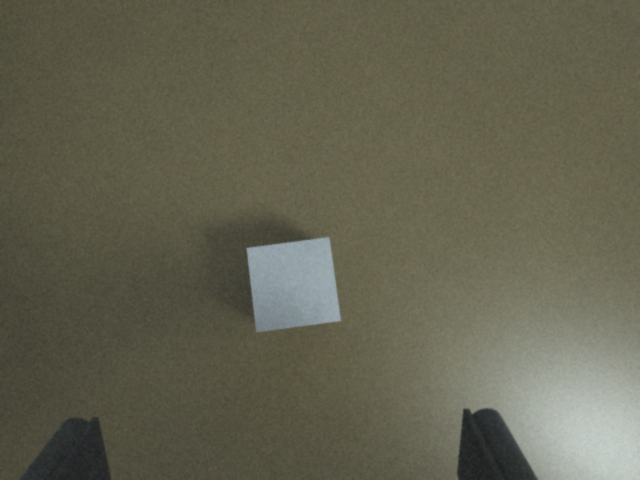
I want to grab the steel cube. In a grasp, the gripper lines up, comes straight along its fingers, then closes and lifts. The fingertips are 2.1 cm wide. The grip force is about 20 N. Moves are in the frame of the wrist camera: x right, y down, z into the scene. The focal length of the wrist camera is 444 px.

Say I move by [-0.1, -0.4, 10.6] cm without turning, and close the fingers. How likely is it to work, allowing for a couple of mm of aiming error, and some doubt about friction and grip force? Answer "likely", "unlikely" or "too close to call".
too close to call

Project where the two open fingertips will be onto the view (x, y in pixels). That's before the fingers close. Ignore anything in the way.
[207, 340] and [390, 336]

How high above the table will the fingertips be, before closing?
0.6 cm

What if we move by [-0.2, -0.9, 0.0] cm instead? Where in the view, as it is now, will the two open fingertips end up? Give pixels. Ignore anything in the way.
[100, 415] and [453, 407]
